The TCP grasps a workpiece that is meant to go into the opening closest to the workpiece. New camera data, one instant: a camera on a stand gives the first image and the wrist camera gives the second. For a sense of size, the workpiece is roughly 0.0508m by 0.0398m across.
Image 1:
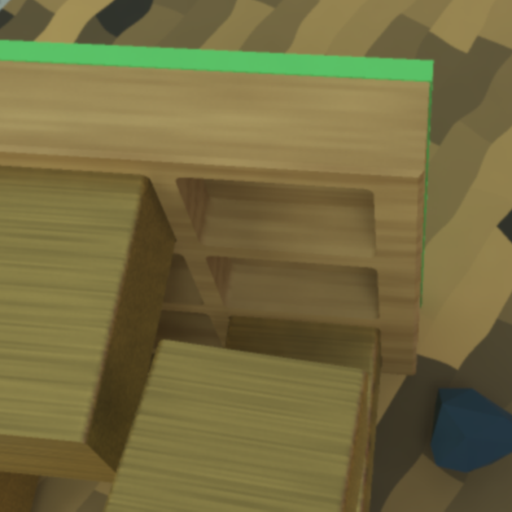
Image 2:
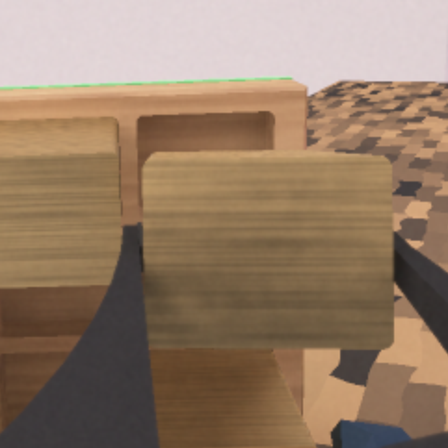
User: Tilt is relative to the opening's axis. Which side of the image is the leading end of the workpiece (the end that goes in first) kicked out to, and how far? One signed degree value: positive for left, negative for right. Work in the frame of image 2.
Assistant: -4°
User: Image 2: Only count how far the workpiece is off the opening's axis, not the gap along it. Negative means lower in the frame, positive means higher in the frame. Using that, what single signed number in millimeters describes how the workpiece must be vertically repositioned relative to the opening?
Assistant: +5.3 mm
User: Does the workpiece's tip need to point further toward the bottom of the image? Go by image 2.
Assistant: No
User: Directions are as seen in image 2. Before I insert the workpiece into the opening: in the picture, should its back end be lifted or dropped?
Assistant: Dropped
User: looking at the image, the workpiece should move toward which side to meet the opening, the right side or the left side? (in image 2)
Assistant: the left side
